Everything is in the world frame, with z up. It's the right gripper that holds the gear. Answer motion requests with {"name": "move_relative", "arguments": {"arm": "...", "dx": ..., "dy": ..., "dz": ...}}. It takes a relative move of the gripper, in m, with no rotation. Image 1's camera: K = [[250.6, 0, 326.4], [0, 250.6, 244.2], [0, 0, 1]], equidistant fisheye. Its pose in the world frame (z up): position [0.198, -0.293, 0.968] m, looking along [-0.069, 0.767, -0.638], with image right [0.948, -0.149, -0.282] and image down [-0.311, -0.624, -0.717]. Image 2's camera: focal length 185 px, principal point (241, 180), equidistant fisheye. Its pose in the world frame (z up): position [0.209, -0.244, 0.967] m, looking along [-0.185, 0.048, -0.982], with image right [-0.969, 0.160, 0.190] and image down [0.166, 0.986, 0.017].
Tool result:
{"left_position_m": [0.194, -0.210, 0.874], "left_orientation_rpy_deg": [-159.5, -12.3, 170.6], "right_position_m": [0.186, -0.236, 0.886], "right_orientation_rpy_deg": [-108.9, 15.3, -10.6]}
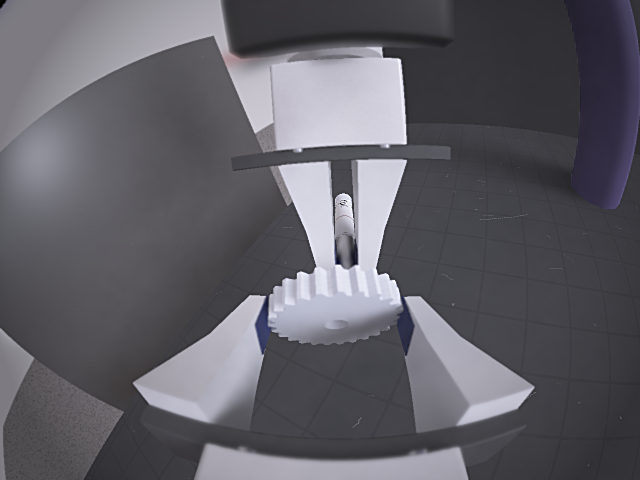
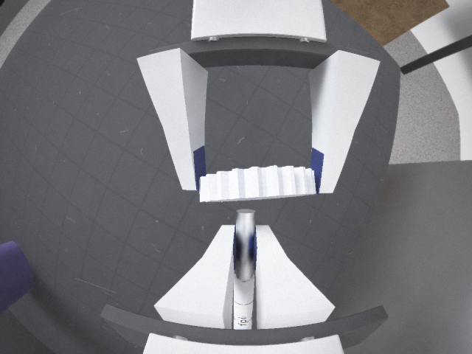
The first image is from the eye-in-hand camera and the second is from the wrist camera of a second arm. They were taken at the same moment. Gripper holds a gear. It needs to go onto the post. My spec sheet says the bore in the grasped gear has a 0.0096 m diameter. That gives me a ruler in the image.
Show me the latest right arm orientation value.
[-108.9, 15.3, -10.6]
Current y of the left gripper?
-0.210 m
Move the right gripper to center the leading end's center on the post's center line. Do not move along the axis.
{"name": "move_relative", "arguments": {"arm": "right", "dx": 0.005, "dy": -0.001, "dz": -0.003}}
